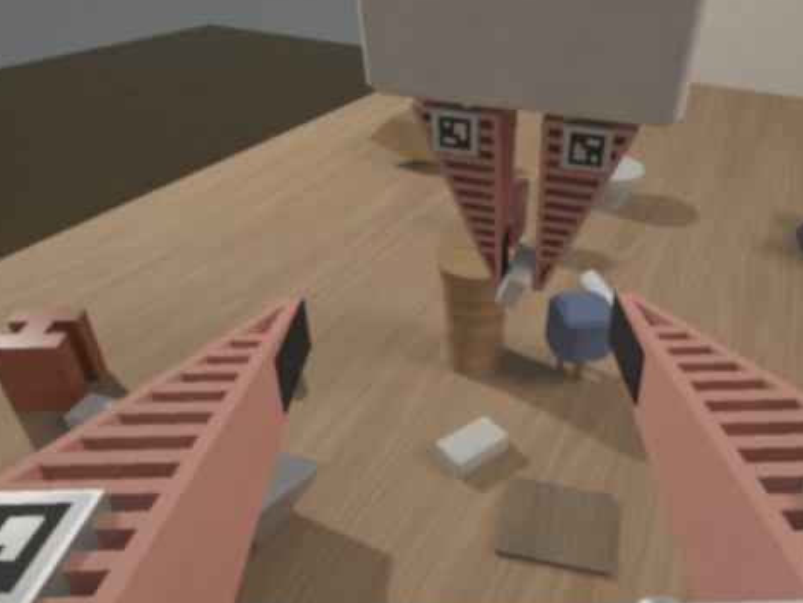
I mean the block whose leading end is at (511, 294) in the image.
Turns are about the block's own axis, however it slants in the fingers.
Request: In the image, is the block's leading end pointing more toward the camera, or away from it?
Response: Toward
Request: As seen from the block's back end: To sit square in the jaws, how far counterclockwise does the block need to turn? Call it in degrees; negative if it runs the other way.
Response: -19
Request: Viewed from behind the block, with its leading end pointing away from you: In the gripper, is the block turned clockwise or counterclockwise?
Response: Counterclockwise
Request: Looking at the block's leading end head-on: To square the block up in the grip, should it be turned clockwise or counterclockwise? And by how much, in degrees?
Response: Counterclockwise, 19 deg
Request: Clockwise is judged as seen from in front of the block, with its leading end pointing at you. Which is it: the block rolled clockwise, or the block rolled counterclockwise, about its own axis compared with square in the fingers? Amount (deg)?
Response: Clockwise, 19 deg
